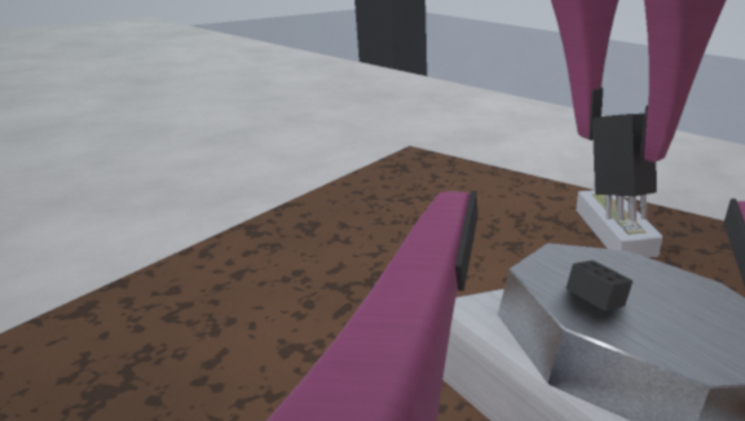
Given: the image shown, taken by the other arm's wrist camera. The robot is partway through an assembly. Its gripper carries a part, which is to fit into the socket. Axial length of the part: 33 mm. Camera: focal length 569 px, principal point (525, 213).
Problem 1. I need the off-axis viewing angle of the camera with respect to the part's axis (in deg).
81

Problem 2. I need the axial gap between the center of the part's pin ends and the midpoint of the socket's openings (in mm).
18.1

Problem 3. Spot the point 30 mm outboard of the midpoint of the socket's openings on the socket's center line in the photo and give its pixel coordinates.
(629, 183)

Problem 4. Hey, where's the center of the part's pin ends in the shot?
(626, 219)

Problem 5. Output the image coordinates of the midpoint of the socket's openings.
(603, 271)

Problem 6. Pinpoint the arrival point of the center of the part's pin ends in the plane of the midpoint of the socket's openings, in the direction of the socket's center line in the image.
(610, 270)

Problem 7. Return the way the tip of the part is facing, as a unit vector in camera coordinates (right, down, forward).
[0.06, 0.99, 0.13]

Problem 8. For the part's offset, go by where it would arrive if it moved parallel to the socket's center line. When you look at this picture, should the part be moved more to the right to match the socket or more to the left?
left

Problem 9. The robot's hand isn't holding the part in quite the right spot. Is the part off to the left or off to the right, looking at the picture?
It's off to the right.

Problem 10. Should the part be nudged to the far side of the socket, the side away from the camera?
No

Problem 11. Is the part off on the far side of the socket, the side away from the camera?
Yes

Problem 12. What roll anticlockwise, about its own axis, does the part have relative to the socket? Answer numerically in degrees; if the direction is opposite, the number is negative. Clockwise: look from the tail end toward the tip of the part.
-7

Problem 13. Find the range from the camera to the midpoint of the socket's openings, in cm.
18.7 cm

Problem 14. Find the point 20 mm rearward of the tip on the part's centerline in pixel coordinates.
(624, 156)

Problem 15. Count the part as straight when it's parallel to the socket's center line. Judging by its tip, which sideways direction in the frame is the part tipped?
Right

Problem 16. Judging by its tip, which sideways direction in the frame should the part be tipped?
Left

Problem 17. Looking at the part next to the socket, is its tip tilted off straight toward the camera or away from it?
Its tip is tilted off toward the camera.
